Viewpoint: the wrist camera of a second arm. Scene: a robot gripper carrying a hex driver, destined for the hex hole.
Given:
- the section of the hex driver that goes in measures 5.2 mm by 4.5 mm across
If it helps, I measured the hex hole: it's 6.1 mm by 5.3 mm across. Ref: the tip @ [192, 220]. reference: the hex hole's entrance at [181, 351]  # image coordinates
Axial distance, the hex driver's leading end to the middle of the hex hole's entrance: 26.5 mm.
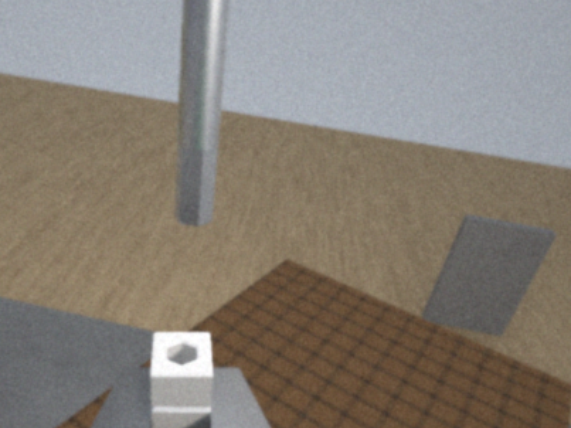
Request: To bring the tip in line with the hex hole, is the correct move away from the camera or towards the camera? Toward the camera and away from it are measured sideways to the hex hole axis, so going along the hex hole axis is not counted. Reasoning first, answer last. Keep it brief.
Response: Tip at [192, 220], hex hole at [181, 351]
Gap along the axis ≈ 26.5 mm
Pushed straight in, it lands at [189, 371]
Its miss has a component of 19.8 px towards the camera
Scale that way ≈ 4.19 px/mm
Offset = 19.8 / 4.19 = 4.7 mm
=> away
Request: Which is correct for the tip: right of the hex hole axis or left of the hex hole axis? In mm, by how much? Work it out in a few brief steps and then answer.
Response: Tip at [192, 220], hex hole at [181, 351]
Gap along the axis ≈ 26.5 mm
Pushed straight in, it lands at [189, 371]
Its miss has a component of 8.6 px right
Scale that way ≈ 6.16 px/mm
Offset = 8.6 / 6.16 = 1.4 mm
=> right, 1.4 mm
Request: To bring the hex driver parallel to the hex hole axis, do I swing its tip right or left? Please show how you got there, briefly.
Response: Tip at [192, 220]
20 mm back along its center line: [202, 58]
If it were straight, that would be at [196, 60]
The difference has a component of 6.6 px right
At about 8.79 px/mm, that's 6.6 / 8.79 = 0.8 mm
Its rear end leans asin(0.8 / 20) = 2° that way, so its tip points left
=> right
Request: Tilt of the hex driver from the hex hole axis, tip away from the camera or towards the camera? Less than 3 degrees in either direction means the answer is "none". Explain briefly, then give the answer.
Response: If it were straight, the hex driver would be seen about 64° from end-on
It's seen about 69° from end-on
Its rear end leans 69 - 64 = 5° away from the camera, so its tip points towards the camera
=> towards
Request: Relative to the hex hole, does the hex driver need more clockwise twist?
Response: Yes.
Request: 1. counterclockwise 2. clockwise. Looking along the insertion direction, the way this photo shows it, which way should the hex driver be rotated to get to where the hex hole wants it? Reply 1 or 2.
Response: 2
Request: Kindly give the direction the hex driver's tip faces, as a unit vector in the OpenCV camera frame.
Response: [-0.05, 0.90, 0.43]
